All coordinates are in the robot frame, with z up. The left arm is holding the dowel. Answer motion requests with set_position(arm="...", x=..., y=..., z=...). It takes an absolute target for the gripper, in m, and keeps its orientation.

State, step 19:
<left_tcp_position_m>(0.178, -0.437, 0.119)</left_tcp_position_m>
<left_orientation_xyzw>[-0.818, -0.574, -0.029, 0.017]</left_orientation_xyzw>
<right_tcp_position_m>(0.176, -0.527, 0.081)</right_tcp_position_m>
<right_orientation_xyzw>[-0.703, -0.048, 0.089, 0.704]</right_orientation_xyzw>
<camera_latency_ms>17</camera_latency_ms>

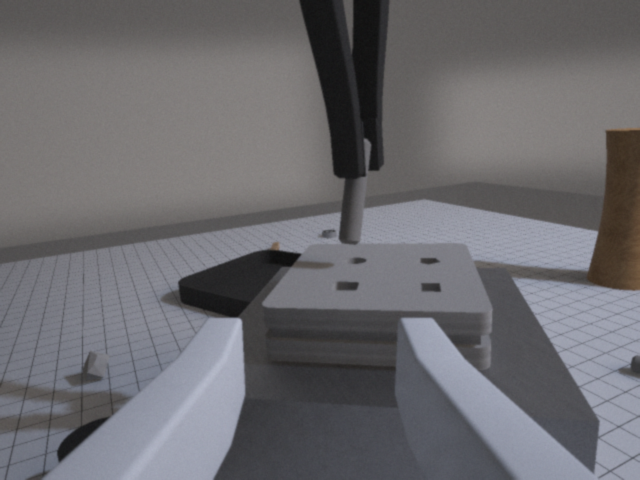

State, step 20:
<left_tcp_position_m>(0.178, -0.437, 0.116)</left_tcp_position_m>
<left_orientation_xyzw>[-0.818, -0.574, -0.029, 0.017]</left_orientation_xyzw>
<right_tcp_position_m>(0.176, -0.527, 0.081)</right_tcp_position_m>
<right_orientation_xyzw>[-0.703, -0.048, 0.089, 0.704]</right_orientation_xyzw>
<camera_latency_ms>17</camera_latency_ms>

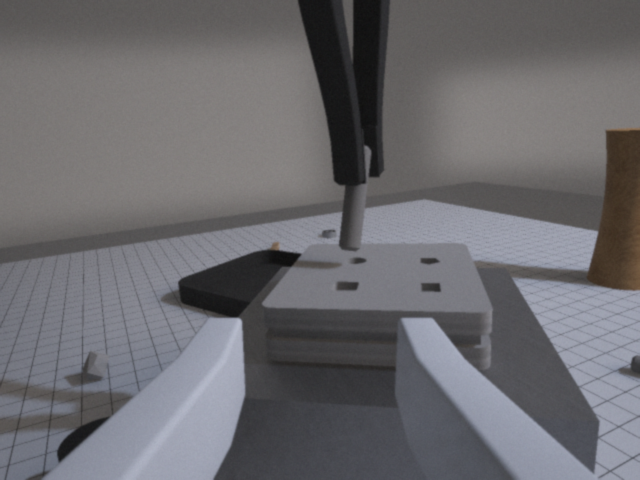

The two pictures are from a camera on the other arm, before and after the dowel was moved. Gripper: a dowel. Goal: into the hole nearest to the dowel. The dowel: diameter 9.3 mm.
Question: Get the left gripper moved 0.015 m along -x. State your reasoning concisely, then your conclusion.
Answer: Now at (0.178, -0.437, 0.116)
Move by (-0.015, 0.000, 0.000)
x: 0.178 - 0.015 = 0.163
y: -0.437 + 0.000 = -0.437
z: 0.116 + 0.000 = 0.116
Answer: set_position(arm="left", x=0.163, y=-0.437, z=0.116)
